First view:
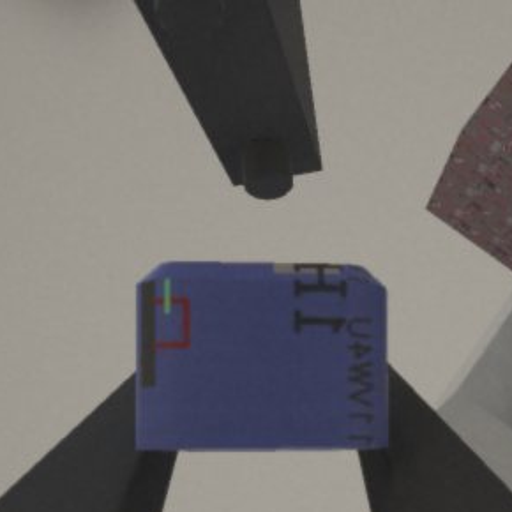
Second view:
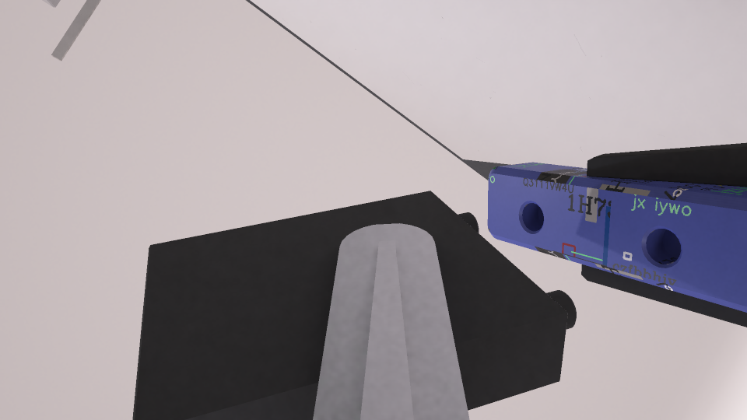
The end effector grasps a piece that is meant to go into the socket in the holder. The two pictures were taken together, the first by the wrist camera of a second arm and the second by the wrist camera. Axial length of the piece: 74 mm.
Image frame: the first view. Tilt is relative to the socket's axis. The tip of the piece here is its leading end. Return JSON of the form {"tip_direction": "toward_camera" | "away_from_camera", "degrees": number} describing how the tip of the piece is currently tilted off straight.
{"tip_direction": "toward_camera", "degrees": 14}
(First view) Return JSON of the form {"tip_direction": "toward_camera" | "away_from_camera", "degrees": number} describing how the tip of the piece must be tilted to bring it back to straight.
{"tip_direction": "away_from_camera", "degrees": 14}
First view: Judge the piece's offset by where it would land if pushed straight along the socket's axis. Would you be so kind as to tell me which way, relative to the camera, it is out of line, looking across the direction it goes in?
Toward the camera
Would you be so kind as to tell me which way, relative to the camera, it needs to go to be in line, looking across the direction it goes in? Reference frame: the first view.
Away from the camera
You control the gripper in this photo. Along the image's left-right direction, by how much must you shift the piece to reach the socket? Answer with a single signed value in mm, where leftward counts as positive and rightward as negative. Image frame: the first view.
-3 mm
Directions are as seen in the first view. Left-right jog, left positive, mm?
-3 mm
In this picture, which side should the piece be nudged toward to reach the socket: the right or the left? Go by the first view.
It should be nudged toward the right.
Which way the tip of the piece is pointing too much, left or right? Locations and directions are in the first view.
It points too much to the right.
